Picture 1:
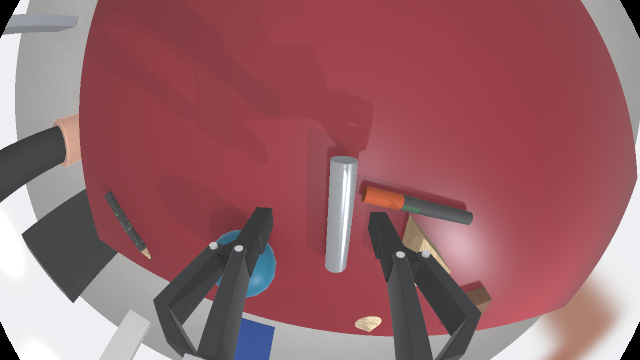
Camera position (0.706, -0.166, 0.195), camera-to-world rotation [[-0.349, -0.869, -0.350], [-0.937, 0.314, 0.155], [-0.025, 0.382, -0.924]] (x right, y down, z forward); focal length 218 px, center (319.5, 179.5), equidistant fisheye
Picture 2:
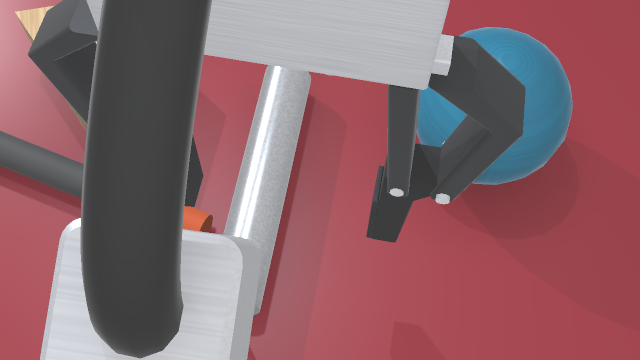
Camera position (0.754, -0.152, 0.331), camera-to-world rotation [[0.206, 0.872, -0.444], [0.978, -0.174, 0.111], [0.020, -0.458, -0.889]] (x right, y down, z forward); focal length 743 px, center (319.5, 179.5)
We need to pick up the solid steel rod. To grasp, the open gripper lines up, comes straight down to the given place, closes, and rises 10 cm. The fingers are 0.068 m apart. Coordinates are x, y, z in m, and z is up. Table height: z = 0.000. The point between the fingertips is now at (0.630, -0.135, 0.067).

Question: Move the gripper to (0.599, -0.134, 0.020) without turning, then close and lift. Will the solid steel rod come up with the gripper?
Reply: No

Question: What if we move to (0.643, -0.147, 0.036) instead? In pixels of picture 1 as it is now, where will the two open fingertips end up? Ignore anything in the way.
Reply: (287, 178) and (372, 181)

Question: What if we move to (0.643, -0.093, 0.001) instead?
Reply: (245, 182) and (312, 185)
